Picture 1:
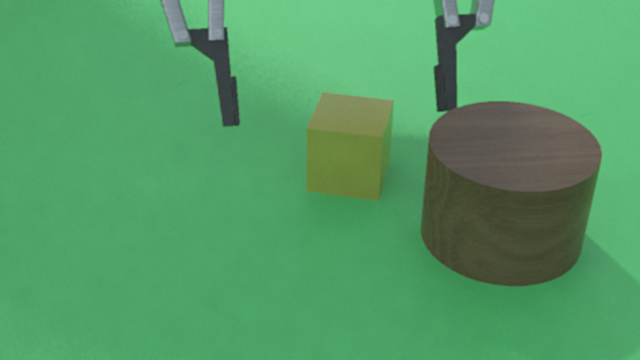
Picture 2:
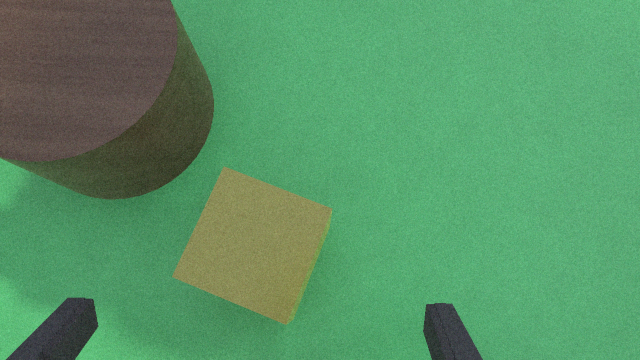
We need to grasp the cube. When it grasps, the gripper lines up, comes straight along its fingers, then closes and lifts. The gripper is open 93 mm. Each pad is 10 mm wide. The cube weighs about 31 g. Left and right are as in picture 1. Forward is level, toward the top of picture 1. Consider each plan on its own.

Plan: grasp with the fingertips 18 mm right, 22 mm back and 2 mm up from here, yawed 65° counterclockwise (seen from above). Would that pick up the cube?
Yes

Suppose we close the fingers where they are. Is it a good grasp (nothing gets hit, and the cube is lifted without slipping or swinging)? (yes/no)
no

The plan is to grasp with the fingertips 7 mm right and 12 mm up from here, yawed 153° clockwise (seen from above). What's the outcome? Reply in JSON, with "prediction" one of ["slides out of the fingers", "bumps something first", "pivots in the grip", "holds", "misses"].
{"prediction": "slides out of the fingers"}

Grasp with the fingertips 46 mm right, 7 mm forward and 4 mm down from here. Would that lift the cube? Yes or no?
No

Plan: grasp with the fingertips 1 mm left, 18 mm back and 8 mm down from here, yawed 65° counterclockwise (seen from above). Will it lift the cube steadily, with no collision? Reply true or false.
true

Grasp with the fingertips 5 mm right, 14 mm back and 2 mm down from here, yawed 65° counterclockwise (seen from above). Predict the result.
It's held firmly, and lifts cleanly.

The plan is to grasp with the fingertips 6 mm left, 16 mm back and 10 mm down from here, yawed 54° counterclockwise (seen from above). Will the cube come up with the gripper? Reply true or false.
true

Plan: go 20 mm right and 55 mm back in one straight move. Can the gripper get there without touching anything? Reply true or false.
false
